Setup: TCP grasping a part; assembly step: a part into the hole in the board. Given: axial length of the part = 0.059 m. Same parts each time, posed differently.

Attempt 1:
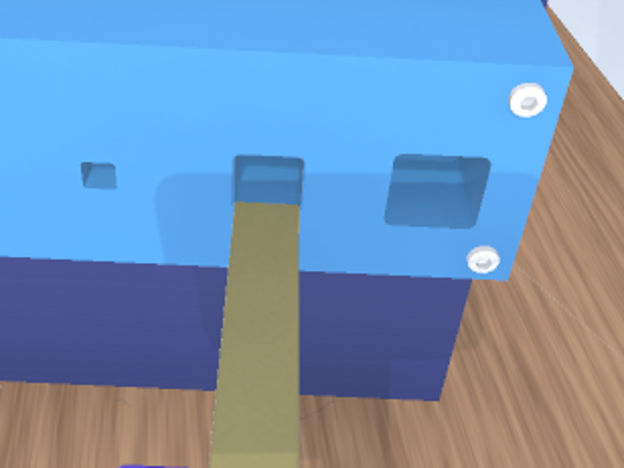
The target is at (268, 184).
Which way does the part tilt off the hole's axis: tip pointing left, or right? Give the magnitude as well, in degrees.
0 degrees
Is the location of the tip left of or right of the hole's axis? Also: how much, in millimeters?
0 mm

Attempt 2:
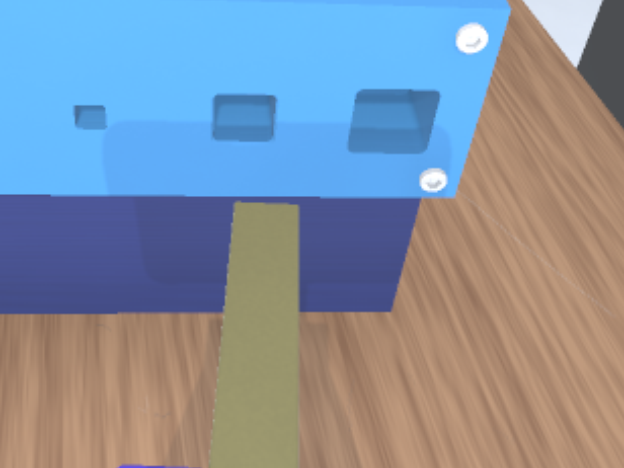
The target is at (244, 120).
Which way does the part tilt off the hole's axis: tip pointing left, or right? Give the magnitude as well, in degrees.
right, 5 degrees
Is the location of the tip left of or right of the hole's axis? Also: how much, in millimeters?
right, 3 mm

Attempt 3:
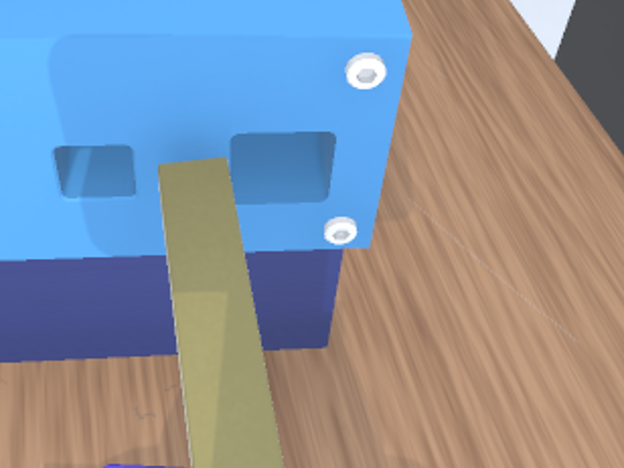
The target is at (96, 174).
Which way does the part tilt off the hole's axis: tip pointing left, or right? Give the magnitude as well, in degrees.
left, 7 degrees
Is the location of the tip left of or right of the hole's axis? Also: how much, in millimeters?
right, 14 mm

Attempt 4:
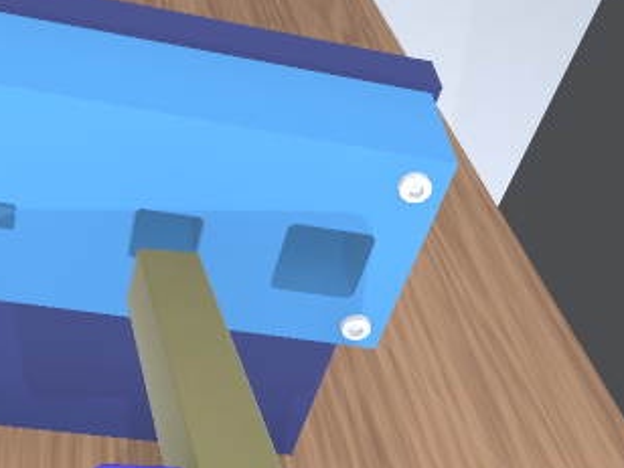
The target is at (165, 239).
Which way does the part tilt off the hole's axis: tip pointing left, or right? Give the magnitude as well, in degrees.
left, 13 degrees
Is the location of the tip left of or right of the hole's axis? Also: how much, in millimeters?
0 mm

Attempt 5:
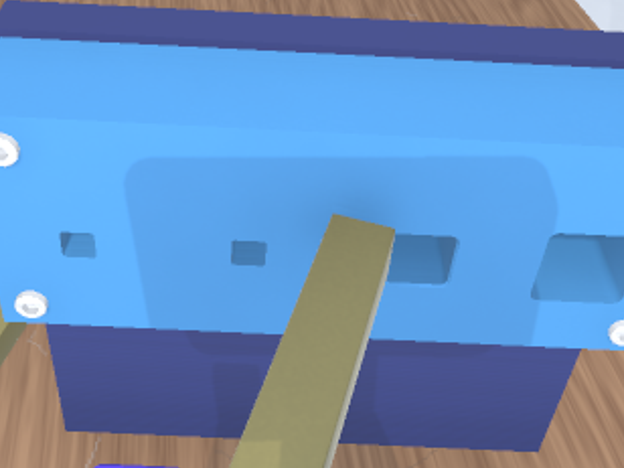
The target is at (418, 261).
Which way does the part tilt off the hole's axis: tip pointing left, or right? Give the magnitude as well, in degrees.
right, 16 degrees
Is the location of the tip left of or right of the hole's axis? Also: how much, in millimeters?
left, 8 mm

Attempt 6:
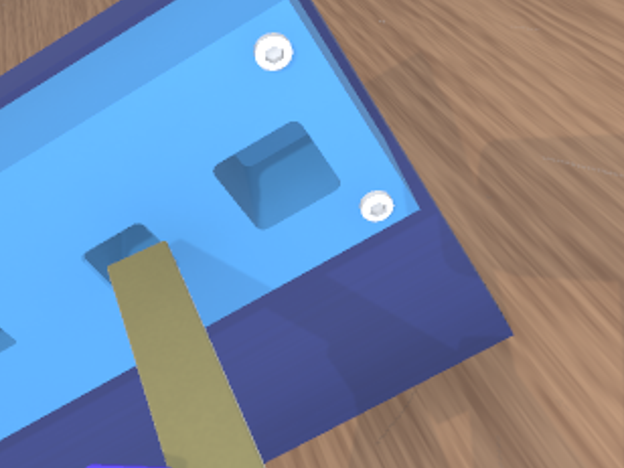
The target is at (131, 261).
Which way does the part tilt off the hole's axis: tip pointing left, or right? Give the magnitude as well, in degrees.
left, 11 degrees
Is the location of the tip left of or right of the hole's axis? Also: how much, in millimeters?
right, 2 mm

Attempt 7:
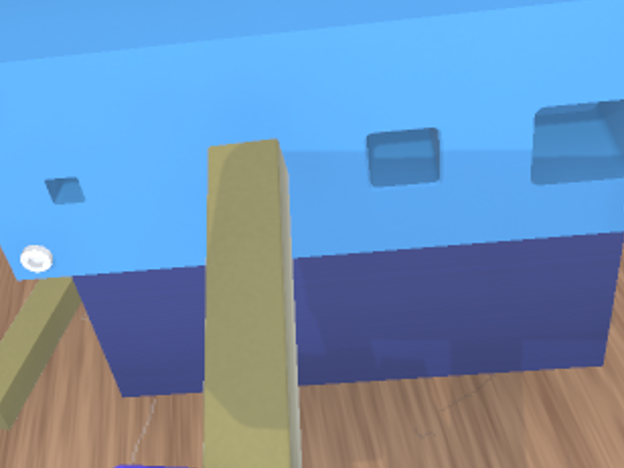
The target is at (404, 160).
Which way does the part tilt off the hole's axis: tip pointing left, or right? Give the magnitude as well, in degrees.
left, 2 degrees
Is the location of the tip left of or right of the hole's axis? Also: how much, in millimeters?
left, 22 mm

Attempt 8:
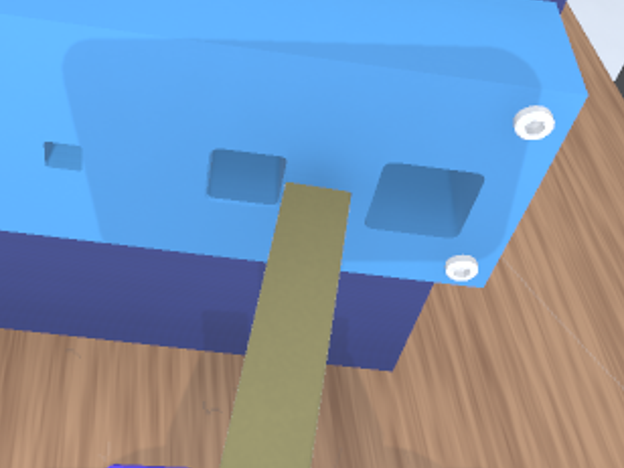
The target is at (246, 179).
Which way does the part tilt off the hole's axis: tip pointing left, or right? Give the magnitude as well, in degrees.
right, 8 degrees
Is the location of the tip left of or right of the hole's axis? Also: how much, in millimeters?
right, 10 mm
